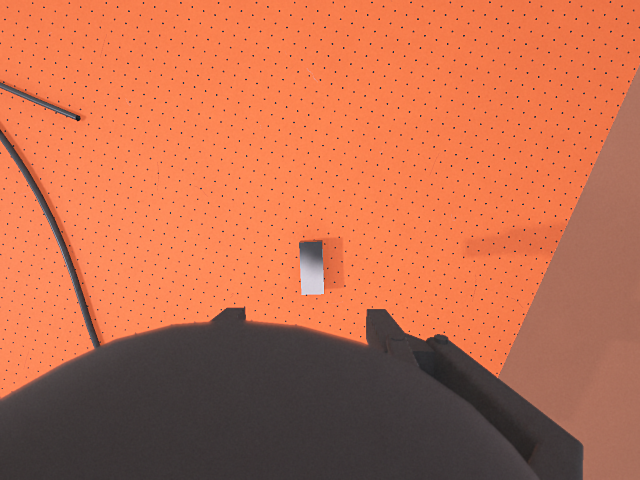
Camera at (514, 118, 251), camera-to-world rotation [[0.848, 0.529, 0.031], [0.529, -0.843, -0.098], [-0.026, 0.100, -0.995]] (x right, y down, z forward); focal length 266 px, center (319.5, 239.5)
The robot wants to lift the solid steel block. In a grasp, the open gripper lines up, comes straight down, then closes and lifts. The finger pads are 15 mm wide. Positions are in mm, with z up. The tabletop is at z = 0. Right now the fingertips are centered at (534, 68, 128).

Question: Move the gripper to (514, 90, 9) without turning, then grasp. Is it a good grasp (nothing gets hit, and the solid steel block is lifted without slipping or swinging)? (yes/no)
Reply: yes

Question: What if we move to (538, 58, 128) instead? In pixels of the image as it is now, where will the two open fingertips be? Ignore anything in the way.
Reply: (242, 343) and (361, 345)

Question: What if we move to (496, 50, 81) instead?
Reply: (205, 285) and (292, 286)

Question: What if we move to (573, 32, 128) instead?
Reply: (275, 421) and (391, 424)

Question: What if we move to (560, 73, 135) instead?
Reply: (295, 350) and (422, 352)

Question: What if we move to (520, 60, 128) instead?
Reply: (213, 322) and (332, 323)

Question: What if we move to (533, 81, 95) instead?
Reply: (271, 281) and (367, 282)

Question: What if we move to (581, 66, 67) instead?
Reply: (327, 324) and (408, 325)
